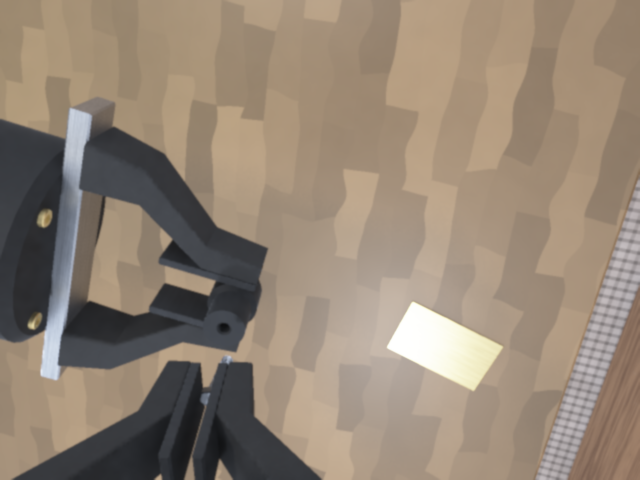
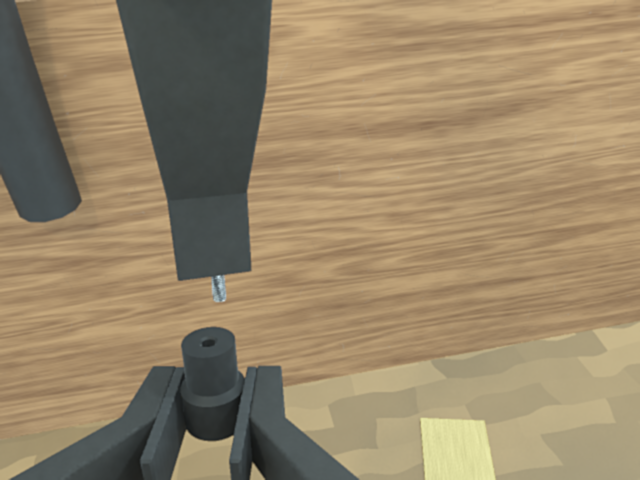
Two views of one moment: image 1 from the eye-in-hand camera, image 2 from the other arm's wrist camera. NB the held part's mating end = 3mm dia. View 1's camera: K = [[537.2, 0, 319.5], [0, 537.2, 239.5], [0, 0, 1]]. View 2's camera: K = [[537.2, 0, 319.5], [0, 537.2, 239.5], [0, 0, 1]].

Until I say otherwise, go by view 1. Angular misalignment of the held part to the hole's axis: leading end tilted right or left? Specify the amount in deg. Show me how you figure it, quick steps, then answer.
Leading end at (227, 359)
10 mm back along its center line: (216, 384)
If it were straight, that would be at (219, 384)
The difference has a component of 3.4 px left
At about 3.97 px/mm, that's 3.4 / 3.97 = 0.9 mm
Its back end leans asin(0.9 / 10) = 5° that way, so its leading end points right
Final answer: Right, 5 deg

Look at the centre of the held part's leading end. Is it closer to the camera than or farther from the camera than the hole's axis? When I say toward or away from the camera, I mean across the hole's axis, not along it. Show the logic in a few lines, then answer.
View 1: leading end at (227, 359), hole at (223, 328)
View 2: leading end at (219, 298), hole at (208, 341)
Let g be the gap along the axis, d the offset away from view 1's camera, and s the offset to the right in view 1
s ≈ 3.7 mm
In view 1 it looks 7.4 mm out along the axis: 0.6 g + 0.8 d - 0.02 s = 7.4
In view 2 it looks 9.1 mm out along the axis: 0.83 g - 0.16 d + 0.54 s = 9.1
Solving: g = 9.0 mm, d = 2.6 mm
Final answer: Farther

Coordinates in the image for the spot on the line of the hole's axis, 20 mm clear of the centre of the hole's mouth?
(207, 374)

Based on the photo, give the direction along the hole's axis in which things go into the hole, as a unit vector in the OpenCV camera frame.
[0.04, -0.42, 0.90]

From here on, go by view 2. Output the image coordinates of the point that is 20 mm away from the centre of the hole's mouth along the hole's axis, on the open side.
(199, 262)

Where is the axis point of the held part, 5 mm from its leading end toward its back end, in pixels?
(218, 280)

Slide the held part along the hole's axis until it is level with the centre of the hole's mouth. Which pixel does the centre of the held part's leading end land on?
(223, 332)

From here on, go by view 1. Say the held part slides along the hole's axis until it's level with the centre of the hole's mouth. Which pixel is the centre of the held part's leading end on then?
(234, 339)

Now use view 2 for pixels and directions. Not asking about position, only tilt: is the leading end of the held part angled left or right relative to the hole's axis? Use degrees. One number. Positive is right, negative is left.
0

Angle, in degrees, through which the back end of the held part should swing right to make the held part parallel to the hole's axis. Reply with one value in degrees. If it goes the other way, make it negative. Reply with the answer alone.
0

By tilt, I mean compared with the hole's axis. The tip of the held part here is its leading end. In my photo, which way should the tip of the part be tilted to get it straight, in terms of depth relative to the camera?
Toward the camera
